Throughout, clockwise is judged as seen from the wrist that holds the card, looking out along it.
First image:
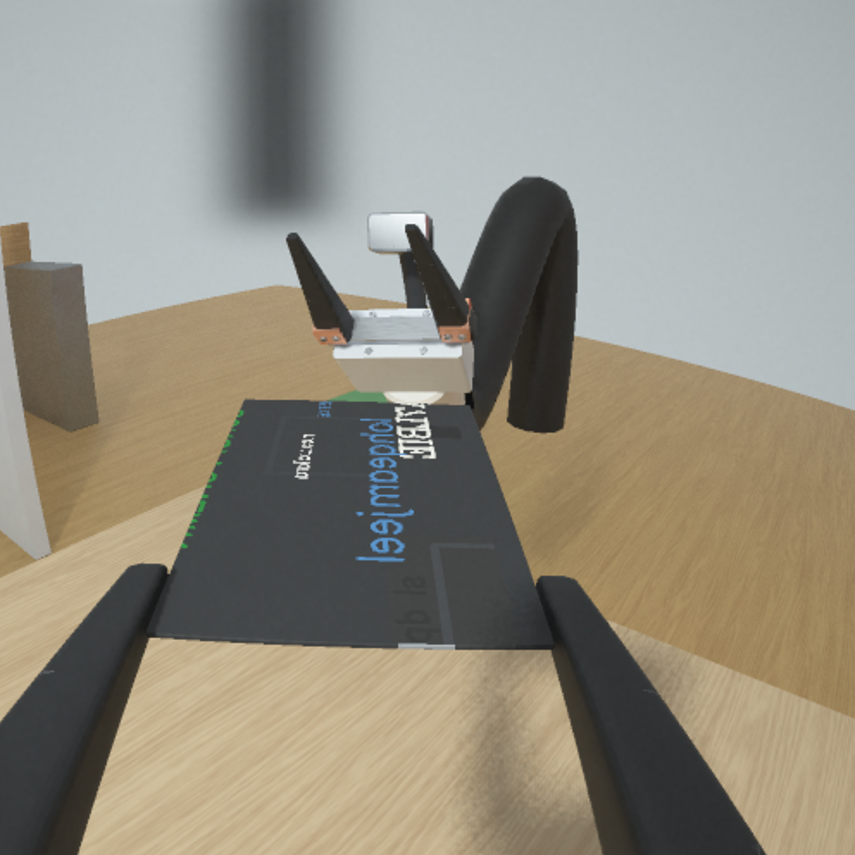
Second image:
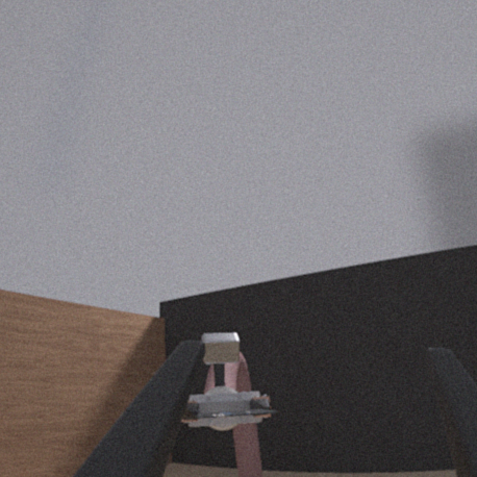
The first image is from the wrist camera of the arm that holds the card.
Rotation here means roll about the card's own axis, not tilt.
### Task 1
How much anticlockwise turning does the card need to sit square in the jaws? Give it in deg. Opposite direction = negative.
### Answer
0.0
